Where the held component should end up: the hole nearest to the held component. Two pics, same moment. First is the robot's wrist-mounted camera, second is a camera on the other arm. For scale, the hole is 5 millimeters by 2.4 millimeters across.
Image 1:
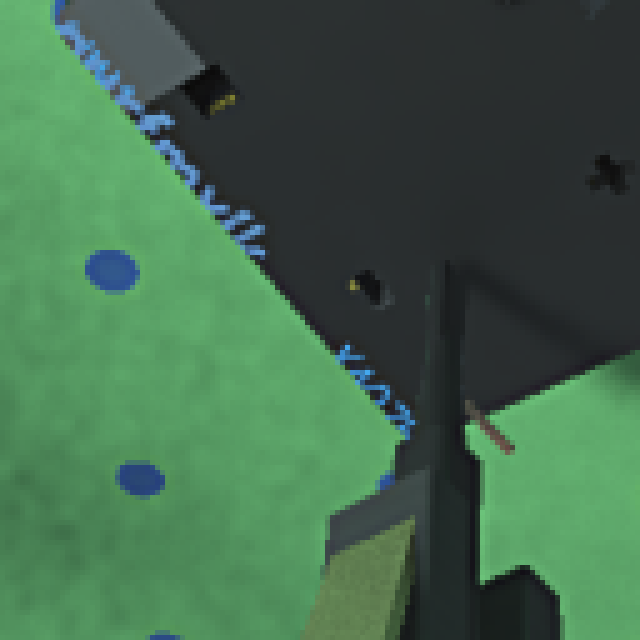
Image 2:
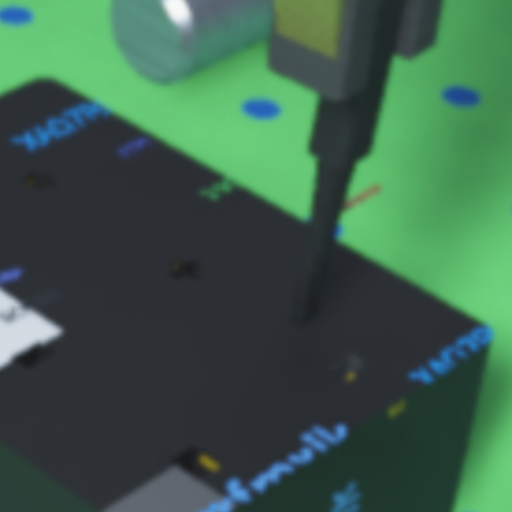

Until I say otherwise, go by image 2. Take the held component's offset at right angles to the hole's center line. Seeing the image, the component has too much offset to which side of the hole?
The left
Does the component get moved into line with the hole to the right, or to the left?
right
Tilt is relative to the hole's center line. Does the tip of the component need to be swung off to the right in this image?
Yes.
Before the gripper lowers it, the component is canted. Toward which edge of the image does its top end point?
Right
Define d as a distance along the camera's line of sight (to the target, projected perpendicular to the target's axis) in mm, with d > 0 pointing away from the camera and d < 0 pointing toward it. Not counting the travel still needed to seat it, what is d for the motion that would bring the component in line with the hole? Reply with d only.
-6.2
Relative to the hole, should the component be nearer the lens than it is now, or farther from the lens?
Nearer
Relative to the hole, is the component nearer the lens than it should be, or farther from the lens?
Farther
